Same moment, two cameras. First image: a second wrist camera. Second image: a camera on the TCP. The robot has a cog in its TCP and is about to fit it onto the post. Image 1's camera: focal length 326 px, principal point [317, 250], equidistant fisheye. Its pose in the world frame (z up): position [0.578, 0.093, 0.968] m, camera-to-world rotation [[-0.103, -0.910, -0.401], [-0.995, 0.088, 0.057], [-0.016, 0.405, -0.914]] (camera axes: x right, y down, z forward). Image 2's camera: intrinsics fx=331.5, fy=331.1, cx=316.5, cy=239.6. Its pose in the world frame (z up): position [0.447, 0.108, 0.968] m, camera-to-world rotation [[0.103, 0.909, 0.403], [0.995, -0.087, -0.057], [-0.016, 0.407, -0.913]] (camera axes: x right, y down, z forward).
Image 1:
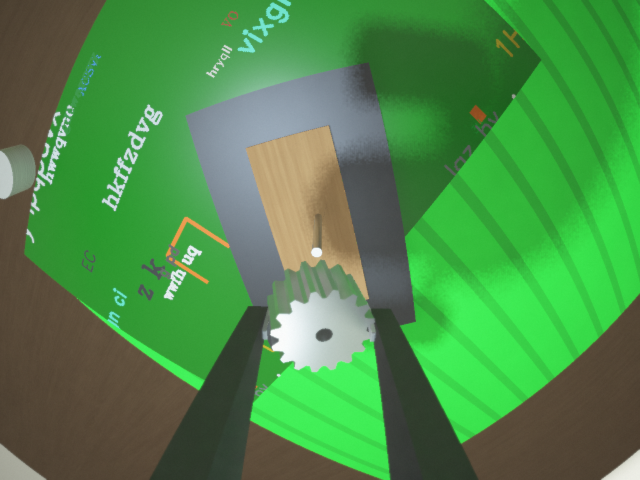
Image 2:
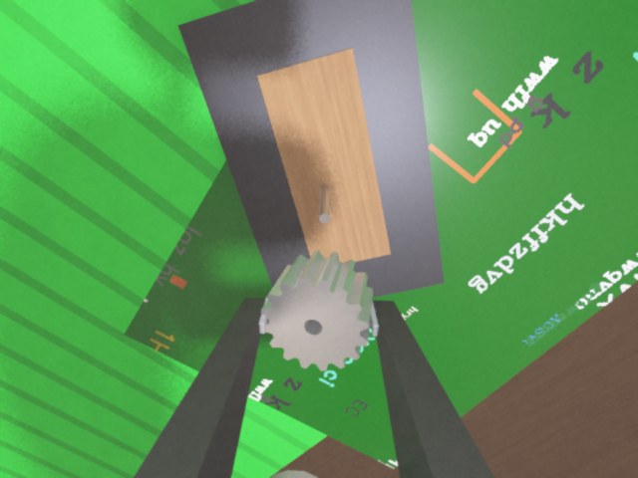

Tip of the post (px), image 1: [316, 252]
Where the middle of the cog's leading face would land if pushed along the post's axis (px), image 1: [316, 240]
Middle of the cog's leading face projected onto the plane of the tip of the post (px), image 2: [324, 231]
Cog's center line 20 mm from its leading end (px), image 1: [324, 334]
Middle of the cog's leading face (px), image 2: [325, 293]
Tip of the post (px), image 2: [324, 218]
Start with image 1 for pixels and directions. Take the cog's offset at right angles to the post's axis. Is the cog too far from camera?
No
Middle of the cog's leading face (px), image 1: [313, 300]
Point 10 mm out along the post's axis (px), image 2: [324, 225]
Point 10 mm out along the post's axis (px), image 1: [316, 260]
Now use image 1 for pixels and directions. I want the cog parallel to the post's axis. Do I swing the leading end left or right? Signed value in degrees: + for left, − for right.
-11
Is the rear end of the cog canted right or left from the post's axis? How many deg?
Right, 11 degrees
